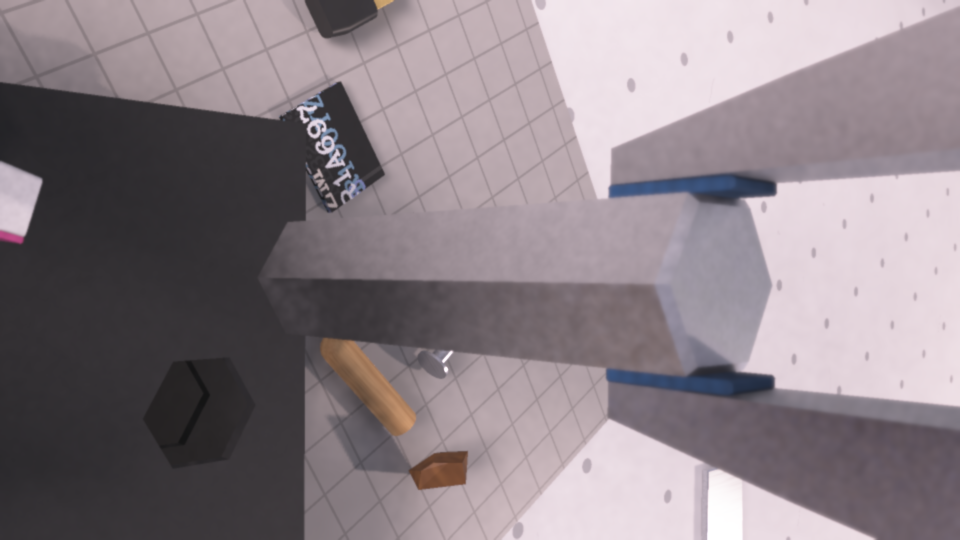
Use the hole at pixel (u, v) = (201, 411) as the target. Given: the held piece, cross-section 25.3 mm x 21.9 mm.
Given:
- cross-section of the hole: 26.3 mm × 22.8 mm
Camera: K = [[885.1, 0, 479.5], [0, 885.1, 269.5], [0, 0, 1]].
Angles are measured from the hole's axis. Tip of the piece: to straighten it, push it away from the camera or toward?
Toward
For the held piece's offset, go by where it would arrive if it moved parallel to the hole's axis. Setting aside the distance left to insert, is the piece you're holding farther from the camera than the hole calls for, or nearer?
Farther
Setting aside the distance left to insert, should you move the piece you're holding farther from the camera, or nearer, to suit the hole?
Nearer
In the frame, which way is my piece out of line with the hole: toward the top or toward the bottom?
top
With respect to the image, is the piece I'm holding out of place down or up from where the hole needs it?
up
